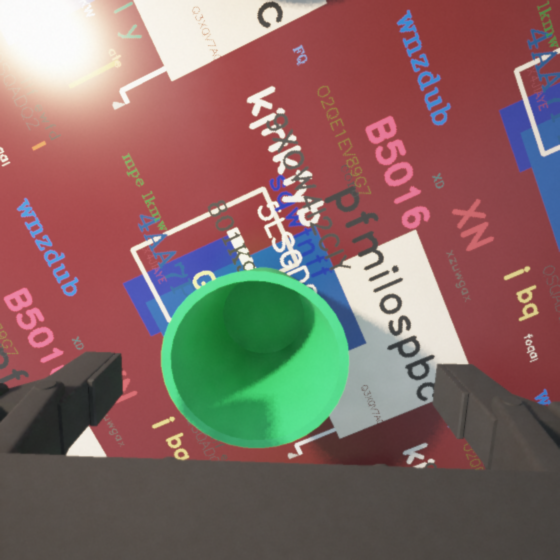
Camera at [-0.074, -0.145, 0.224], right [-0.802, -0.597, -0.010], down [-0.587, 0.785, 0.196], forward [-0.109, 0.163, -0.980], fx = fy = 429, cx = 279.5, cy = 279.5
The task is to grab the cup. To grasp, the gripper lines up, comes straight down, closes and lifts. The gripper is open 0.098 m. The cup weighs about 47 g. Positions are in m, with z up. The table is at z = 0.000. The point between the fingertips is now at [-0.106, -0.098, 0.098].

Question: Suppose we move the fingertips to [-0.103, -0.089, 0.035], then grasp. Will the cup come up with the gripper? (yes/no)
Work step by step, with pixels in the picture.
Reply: Open fingertips: [156, 330] and [368, 337]
Their height above the table: 0.035 m
Way in: clear.
The fingers overlap it by 0.035 m from their tips.
Width at the pads: 0.067 m
Once gripped, the pads press on it head-on.
Weight: about 47 g
Center of mass: [260, 332], 0.000 m horizontally from the middle of where it's gripped
The pads can hold that.
Answer: yes
